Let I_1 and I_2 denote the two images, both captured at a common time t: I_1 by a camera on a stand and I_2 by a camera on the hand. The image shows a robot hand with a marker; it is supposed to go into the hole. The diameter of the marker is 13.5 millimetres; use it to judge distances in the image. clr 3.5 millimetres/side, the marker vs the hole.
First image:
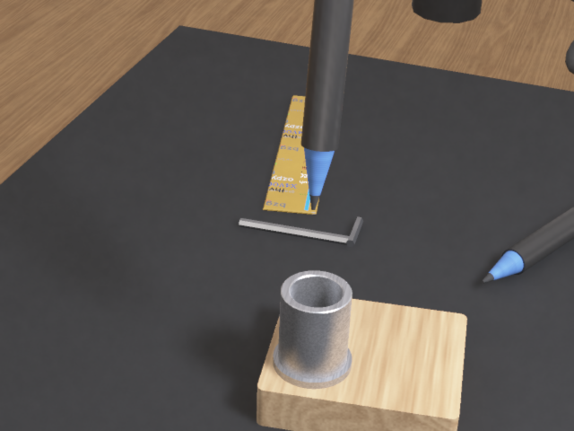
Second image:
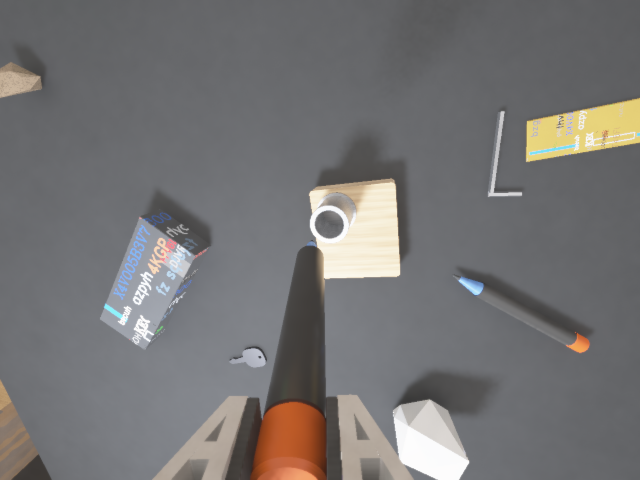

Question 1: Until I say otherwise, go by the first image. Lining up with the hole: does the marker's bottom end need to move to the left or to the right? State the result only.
right

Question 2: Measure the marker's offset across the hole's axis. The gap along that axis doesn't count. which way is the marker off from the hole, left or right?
left

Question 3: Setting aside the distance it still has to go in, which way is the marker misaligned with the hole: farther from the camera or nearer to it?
Nearer

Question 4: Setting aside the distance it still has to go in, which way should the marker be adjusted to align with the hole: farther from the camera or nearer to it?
Farther

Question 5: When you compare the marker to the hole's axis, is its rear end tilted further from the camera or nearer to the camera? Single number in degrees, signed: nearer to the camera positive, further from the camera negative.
-11

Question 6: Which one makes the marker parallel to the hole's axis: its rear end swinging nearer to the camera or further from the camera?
nearer

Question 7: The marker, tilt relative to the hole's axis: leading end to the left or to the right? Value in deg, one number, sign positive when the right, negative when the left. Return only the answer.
-2
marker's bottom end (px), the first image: (313, 209)
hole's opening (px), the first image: (316, 290)
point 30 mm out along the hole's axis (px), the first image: (320, 225)
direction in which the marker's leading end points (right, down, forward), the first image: [-0.08, 0.93, 0.36]
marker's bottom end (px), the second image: (311, 240)
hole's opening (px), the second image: (329, 224)
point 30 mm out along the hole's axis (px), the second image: (320, 239)
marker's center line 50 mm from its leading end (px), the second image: (307, 283)
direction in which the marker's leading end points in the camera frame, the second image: [0.01, -0.34, 0.94]
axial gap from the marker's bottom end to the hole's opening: 0.0382 m
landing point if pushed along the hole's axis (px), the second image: (324, 221)
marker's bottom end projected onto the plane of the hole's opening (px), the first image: (308, 294)
